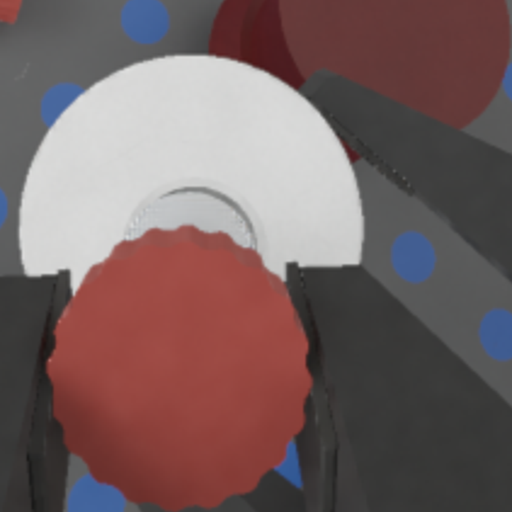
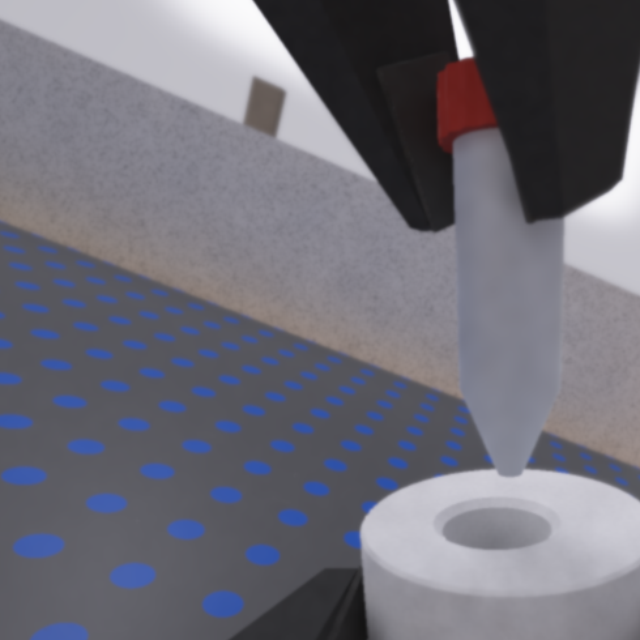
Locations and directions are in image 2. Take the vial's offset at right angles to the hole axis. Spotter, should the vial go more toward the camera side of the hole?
Yes

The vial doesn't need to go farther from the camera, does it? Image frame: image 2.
No, it doesn't.

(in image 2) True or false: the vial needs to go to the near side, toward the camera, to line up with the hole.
True

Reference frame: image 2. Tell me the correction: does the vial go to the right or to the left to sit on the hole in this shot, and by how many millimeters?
To the left, 2.0 millimeters

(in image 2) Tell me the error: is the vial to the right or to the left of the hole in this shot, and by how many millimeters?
To the right, 2.0 millimeters
